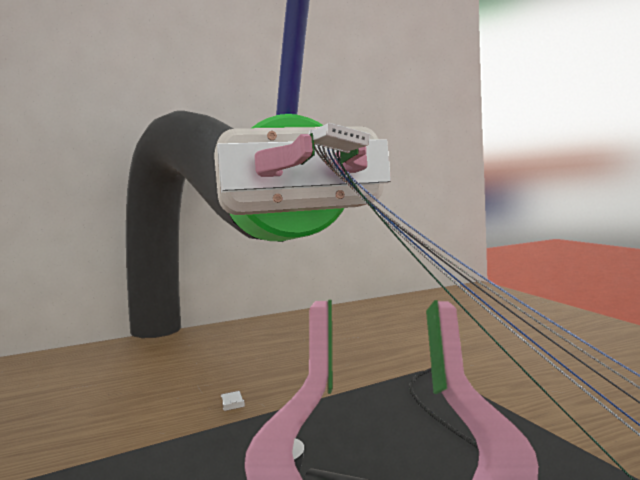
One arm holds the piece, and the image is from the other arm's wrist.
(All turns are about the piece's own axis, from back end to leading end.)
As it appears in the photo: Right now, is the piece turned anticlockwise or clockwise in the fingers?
Clockwise
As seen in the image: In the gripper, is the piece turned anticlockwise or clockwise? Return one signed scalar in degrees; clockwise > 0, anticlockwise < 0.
15.1
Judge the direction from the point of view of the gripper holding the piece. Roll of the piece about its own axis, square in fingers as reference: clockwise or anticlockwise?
Anticlockwise
